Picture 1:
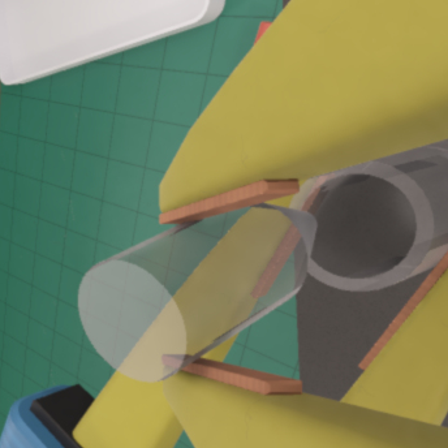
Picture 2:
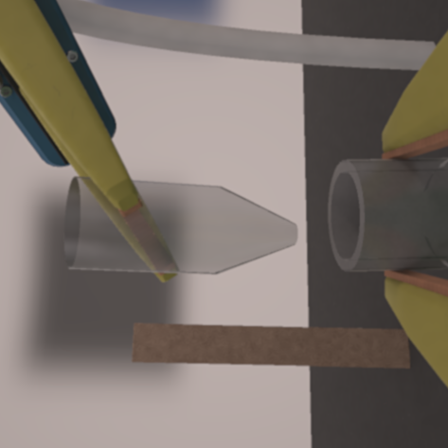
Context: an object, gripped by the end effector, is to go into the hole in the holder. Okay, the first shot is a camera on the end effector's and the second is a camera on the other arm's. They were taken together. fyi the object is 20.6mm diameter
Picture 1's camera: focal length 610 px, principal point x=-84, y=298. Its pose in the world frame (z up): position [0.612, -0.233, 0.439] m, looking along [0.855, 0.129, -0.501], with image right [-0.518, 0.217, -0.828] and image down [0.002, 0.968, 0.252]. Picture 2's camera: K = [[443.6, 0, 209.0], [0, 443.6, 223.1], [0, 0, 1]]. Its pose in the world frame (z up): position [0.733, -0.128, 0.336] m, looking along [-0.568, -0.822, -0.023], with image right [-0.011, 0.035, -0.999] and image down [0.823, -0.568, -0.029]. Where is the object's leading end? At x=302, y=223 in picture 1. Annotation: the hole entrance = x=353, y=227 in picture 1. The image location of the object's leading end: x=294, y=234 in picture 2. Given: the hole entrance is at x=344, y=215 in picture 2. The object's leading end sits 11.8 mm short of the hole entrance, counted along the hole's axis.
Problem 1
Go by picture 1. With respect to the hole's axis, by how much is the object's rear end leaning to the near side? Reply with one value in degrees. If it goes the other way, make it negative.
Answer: -2

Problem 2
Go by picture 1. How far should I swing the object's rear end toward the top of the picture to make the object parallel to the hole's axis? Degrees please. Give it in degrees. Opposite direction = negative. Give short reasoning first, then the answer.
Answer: Tip at x=302, y=223
50 mm back along its center line: x=132, y=319
If it were straight, that would be at x=124, y=276
The difference has a component of 43.6 px toward the bottom of the picture
At about 6.4 px/mm, that's 43.6 / 6.4 = 6.8 mm
Its rear end leans asin(6.8 / 50) = 8° that way, so its tip points toward the top of the picture
Final answer: 8

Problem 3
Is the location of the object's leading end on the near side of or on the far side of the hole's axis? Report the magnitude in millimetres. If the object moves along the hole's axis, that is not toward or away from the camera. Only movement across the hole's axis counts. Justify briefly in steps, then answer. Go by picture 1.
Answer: Picture 1: tip at x=302, y=223, hole at x=353, y=227
Picture 2: tip at x=294, y=234, hole at x=344, y=215
Let g be the gap along the axis, d the offset away from picture 1's camera, and s the offset downward in picture 1
s ≈ -3.5 mm
In picture 1 it looks 7.2 mm out along the axis: 0.44 g + 0.9 d + 0.02 s = 7.2
In picture 2 it looks 11.4 mm out along the axis: 0.95 g - 0.23 d - 0.21 s = 11.4
Solving: g = 11.8 mm, d = 2.3 mm
Final answer: 2.3 mm to the far side

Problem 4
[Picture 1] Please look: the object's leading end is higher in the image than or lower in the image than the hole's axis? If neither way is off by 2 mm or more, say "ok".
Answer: Higher
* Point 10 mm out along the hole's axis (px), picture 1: x=326, y=235
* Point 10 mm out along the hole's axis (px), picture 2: x=302, y=216
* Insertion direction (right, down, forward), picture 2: [1.00, -0.02, 0.02]
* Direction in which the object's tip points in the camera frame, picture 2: [0.99, 0.06, 0.14]
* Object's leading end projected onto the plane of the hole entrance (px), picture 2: x=343, y=233
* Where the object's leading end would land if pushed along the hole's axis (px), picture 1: x=335, y=214

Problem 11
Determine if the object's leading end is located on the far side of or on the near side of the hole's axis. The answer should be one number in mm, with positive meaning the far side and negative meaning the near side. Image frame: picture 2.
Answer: 0.7
